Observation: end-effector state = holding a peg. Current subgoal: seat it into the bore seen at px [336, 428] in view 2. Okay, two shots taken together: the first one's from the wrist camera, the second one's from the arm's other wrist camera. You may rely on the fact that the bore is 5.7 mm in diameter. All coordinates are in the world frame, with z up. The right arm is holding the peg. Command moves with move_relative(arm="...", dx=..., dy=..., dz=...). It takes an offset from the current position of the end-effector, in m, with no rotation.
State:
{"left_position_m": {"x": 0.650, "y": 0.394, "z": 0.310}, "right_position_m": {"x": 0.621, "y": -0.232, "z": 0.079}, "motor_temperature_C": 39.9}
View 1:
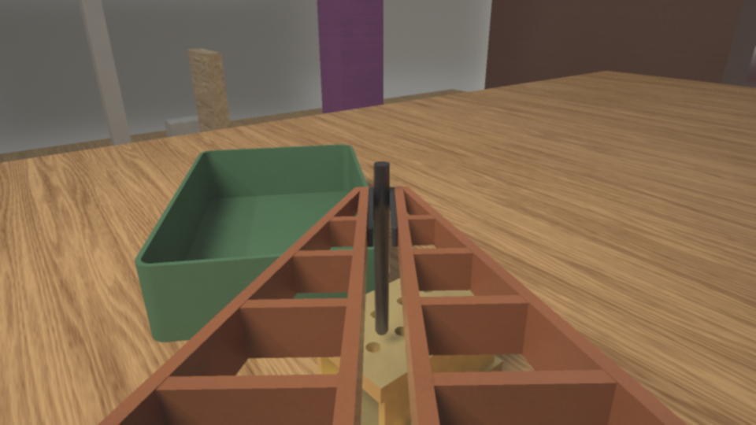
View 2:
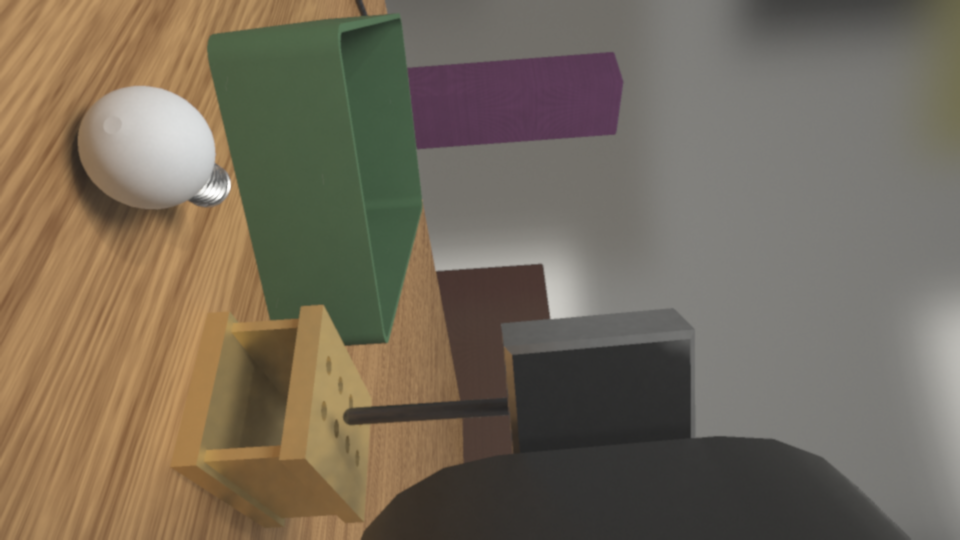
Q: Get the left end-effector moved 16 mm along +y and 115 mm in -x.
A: move_relative(arm="left", dx=-0.115, dy=0.016, dz=0.000)

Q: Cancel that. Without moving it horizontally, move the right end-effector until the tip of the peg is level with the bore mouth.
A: move_relative(arm="right", dx=0.000, dy=0.000, dz=-0.005)
